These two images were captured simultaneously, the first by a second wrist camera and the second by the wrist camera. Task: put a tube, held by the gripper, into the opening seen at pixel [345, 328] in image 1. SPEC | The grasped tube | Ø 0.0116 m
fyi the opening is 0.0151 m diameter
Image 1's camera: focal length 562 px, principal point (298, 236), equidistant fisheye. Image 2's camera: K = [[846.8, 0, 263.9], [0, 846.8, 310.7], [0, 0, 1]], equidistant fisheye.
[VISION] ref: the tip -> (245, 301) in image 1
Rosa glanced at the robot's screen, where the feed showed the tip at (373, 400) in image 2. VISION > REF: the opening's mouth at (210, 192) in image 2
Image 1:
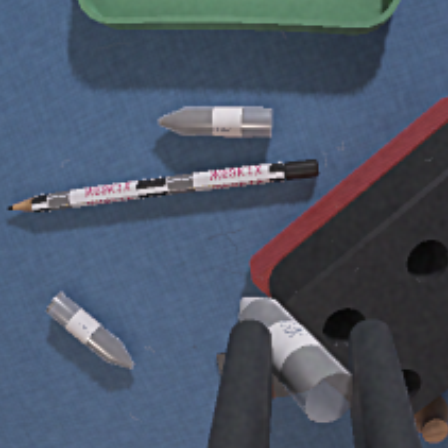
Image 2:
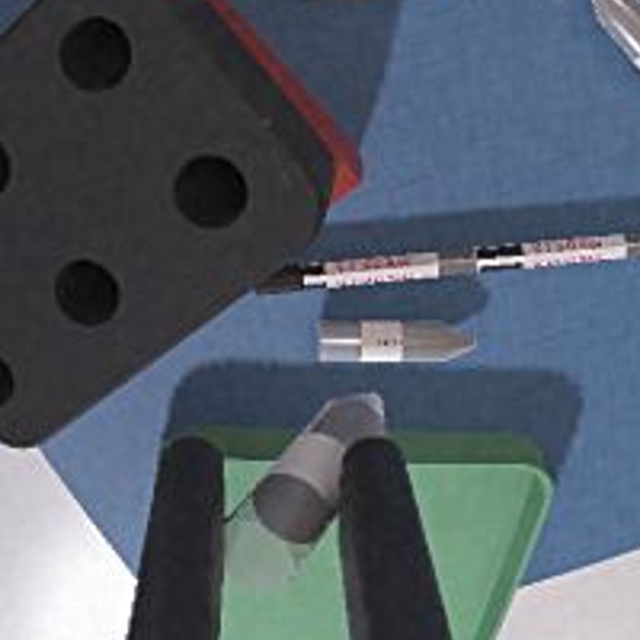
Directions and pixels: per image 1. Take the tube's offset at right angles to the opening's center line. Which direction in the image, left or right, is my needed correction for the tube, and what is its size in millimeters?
Right, 25.5 mm

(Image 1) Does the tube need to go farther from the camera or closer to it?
Farther from the camera, by 35.6 mm.

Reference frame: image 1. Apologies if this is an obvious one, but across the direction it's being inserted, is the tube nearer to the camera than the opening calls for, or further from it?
nearer

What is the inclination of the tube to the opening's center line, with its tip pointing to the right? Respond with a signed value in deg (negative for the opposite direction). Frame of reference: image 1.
-17

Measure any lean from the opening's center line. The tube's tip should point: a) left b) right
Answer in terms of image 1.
b

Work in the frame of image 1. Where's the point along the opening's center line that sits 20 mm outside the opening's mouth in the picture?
(359, 360)

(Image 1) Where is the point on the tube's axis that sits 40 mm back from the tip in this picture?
(317, 382)

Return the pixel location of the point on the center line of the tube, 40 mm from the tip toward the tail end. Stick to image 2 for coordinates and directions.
(273, 531)

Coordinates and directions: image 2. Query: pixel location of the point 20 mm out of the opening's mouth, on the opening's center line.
(186, 219)

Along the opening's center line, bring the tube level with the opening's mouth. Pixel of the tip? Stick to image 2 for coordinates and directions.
(377, 332)

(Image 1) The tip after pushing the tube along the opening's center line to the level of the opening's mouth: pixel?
(239, 257)
